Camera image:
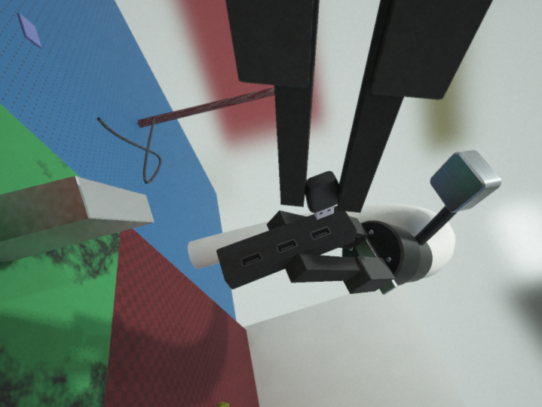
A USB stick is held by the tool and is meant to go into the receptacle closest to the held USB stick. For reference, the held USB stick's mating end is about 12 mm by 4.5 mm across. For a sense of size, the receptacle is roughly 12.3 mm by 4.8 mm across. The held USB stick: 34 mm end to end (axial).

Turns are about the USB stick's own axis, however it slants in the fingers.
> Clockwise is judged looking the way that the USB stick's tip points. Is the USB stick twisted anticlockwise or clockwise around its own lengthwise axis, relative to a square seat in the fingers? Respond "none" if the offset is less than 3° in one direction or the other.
Anticlockwise
